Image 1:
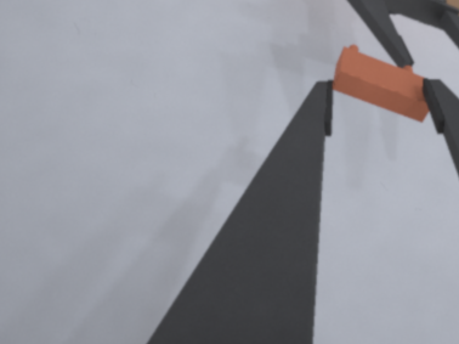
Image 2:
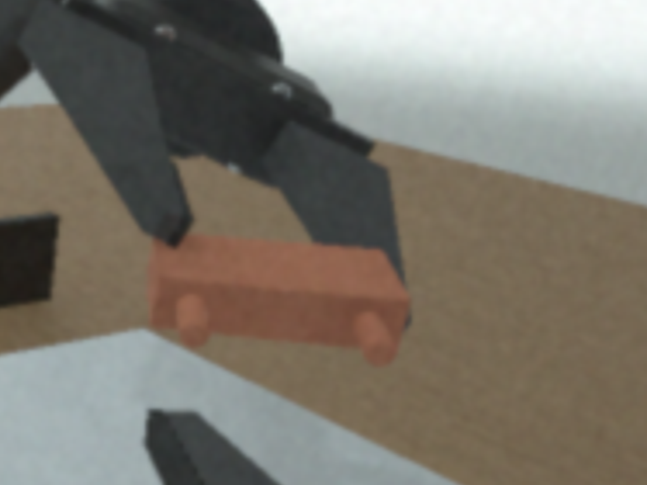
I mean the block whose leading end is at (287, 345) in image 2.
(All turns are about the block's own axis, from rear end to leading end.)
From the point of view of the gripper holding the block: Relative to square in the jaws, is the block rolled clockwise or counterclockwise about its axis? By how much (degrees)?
23 deg clockwise
